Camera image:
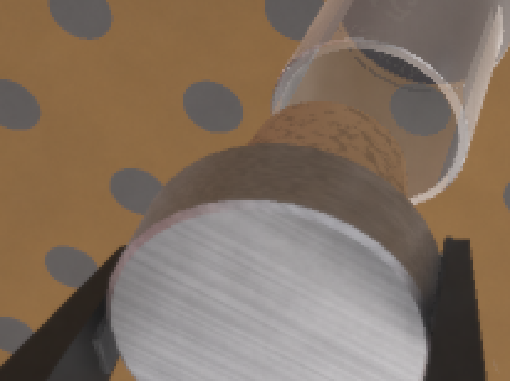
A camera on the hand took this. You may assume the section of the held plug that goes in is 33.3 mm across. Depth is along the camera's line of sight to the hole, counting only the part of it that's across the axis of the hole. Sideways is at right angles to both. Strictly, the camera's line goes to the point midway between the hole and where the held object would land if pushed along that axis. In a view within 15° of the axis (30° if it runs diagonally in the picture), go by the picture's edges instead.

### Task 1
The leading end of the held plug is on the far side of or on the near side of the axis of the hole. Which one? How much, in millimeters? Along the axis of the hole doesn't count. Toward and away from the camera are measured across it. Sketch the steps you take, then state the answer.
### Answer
Leading end at (329, 169), hole at (369, 129)
Gap along the axis ≈ 12.8 mm
Pushed straight in, it lands at (346, 132)
Its miss has a component of 12.1 px to the far side
Scale that way ≈ 4.34 px/mm
Offset = 12.1 / 4.34 = 2.8 mm
Answer: Far side, 2.8 mm
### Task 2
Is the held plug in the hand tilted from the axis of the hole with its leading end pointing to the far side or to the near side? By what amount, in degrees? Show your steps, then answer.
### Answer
Leading end at (329, 169)
30 mm back along its center line: (294, 269)
If it were straight, that would be at (278, 273)
The difference has a component of 9.7 px to the near side
At about 4.71 px/mm, that's 9.7 / 4.71 = 2.1 mm
Its tail end leans asin(2.1 / 30) = 4° that way, so its leading end points to the far side
Answer: Far side, 4°
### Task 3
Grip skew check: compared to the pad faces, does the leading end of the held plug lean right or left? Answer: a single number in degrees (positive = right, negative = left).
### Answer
0
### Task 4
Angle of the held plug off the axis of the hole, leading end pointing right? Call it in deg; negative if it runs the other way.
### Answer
-4
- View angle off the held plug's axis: 34°
